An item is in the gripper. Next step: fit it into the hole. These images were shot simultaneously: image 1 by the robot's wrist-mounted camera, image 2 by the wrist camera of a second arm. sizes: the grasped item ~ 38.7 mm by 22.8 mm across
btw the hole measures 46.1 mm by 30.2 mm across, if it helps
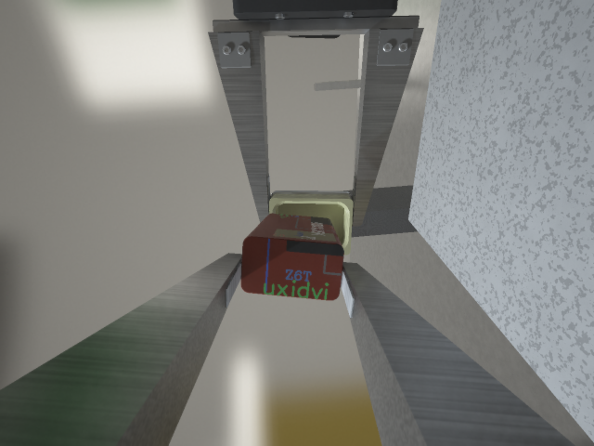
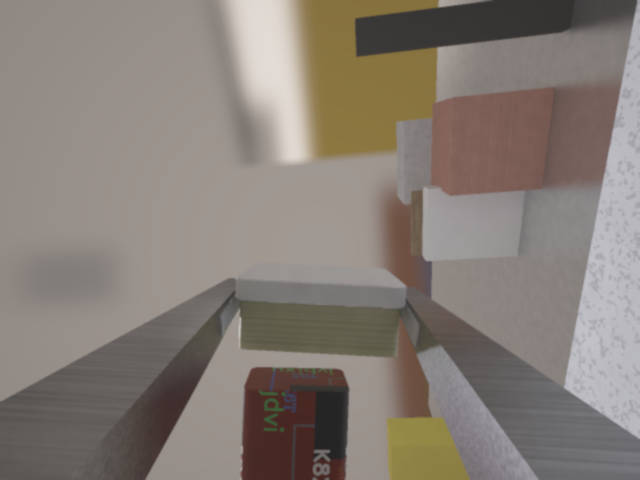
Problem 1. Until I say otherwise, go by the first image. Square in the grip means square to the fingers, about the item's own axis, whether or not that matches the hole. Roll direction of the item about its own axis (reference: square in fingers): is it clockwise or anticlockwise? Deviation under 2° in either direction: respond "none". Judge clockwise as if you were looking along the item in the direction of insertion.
none
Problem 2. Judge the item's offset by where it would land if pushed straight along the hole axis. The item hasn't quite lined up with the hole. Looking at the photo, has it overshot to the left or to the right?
It has overshot to the left.
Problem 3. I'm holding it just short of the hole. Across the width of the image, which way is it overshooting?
To the left.
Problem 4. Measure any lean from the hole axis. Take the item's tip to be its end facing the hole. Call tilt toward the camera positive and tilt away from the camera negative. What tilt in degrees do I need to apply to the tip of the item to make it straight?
+5°
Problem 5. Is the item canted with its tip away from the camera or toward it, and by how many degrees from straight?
Tip away from the camera, 5°
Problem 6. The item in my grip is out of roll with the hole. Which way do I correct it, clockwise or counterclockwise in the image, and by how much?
Counterclockwise, by 4°.
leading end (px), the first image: (297, 234)
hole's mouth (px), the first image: (310, 227)
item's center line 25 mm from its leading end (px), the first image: (296, 243)
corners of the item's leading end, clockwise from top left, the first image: (266, 212), (332, 218), (328, 255), (264, 250)
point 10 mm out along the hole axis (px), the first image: (310, 231)
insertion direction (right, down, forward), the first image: [0.06, -0.27, 0.96]
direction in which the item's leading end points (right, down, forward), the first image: [0.05, -0.18, 0.98]
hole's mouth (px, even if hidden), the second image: (318, 333)
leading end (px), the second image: (297, 377)
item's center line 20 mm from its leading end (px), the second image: (295, 429)
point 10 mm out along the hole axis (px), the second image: (317, 358)
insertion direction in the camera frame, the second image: [0.05, -0.99, -0.09]
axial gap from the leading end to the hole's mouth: 1.8 cm
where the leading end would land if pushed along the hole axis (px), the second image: (299, 333)
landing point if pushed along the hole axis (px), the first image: (299, 226)
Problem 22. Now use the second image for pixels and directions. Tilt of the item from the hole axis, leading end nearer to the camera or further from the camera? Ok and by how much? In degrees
5° further
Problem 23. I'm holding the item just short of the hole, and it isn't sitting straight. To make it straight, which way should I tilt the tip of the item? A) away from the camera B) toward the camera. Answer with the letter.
B
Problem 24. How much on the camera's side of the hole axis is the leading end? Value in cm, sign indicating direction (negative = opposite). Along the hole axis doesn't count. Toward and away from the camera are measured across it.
0.0
